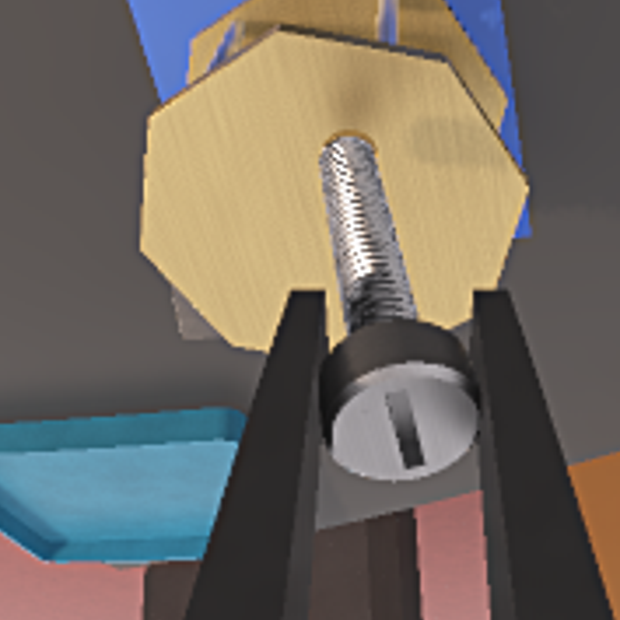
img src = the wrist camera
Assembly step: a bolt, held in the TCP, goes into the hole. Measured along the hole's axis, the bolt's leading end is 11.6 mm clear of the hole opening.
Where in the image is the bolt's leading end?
[346, 159]

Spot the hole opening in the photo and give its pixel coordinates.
[349, 154]

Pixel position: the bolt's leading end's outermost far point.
[344, 183]

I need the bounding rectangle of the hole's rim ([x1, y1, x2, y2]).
[321, 129, 377, 178]

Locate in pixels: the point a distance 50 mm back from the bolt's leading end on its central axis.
[378, 304]

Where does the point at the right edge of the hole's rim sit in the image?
[377, 157]

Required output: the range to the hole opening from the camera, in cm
19.9 cm

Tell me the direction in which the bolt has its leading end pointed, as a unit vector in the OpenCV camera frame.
[-0.15, -0.56, 0.81]

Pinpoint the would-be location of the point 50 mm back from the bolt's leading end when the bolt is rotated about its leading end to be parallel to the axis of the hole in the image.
[331, 308]

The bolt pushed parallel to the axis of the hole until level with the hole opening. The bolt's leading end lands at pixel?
[349, 134]

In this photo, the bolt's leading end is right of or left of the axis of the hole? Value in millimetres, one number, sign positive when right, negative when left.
-0.5

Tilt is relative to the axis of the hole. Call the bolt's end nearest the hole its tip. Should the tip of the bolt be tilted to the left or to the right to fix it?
The tip should be tilted to the right.

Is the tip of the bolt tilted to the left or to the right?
The tip is tilted to the left.

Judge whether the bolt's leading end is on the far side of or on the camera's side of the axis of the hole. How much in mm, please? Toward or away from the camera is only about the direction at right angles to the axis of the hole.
camera's side, 5.0 mm

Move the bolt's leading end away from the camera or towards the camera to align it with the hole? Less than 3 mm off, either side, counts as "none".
away

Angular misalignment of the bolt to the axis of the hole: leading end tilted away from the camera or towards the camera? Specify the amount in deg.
away, 1.5°
